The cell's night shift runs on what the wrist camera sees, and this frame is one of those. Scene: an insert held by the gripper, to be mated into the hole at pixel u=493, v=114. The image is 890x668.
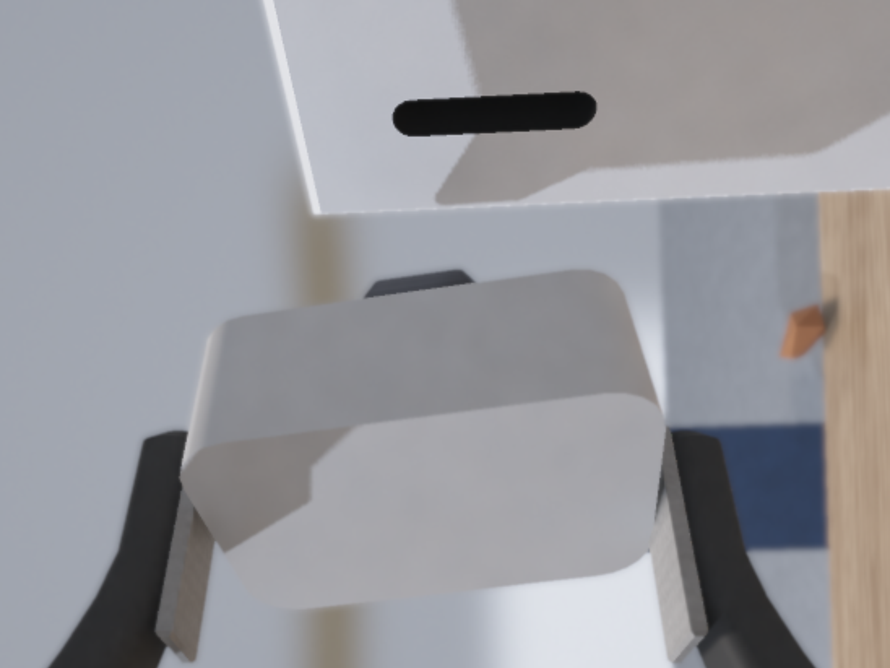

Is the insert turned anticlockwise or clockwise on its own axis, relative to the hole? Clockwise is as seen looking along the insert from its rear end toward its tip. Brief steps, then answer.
Across its tip, its midline runs from [372, 288] to [466, 274]
Matched to the hole, that would run from [372, 285] to [466, 277]
So it's rolled about 4° anticlockwise
Final answer: Anticlockwise

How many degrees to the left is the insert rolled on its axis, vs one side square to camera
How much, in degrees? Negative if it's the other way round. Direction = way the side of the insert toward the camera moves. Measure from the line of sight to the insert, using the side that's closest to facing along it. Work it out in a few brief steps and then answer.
Across its tip, its midline runs from [372, 288] to [466, 274]
Square to the camera, that would run from [371, 284] to [466, 278]
So it's rolled about 6° to the left
Final answer: 6

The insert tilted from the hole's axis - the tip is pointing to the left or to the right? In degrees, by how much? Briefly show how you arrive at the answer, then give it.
Tip at [419, 281]
30 mm back along its center line: [426, 409]
If it were straight, that would be at [417, 428]
The difference has a component of 10.7 px to the right
At about 6.73 px/mm, that's 10.7 / 6.73 = 1.6 mm
Its rear end leans asin(1.6 / 30) = 3° that way, so its tip points to the left
Final answer: 3 degrees left

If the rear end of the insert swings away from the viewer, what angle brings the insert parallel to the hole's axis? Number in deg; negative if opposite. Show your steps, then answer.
Tip at [419, 281]
30 mm back along its center line: [426, 409]
If it were straight, that would be at [417, 428]
The difference has a component of 16.7 px toward the viewer
At about 3.78 px/mm, that's 16.7 / 3.78 = 4.4 mm
Its rear end leans asin(4.4 / 30) = 8° that way, so its tip points away from the viewer
Final answer: 8

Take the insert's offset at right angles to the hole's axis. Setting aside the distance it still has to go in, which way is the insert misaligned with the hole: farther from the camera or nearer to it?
Farther

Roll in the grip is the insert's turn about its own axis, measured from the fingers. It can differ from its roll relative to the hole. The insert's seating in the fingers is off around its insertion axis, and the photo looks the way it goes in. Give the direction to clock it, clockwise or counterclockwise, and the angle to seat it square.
clockwise, 8°

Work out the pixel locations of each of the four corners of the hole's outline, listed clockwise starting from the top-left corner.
[392, 100], [597, 90], [592, 128], [396, 137]

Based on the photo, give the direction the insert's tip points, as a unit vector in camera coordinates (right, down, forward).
[-0.05, -0.76, 0.65]

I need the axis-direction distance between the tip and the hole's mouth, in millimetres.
11.5

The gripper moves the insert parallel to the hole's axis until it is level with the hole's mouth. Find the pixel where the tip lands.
[419, 233]
